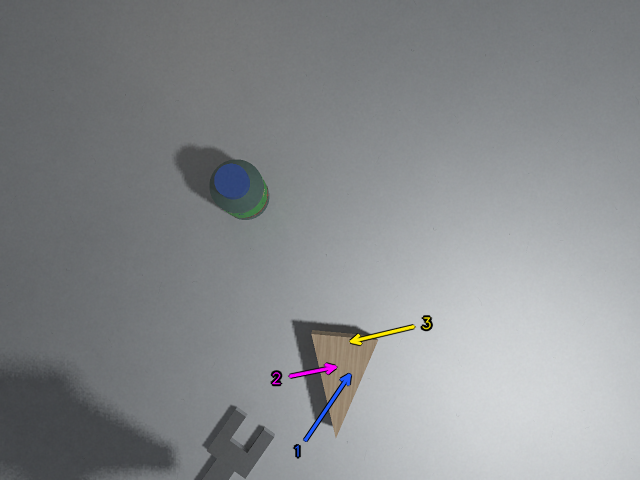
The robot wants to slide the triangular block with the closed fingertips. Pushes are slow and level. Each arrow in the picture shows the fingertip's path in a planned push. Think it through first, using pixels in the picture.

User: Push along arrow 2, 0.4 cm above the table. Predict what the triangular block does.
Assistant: Center of mass: [341, 367]
Path: [290, 376] to [334, 367]
Looking along the push, its line passes 0.1 cm right of the center of mass.
That leaves almost no lever to turn it.
Answer: It slides along with almost no turn.
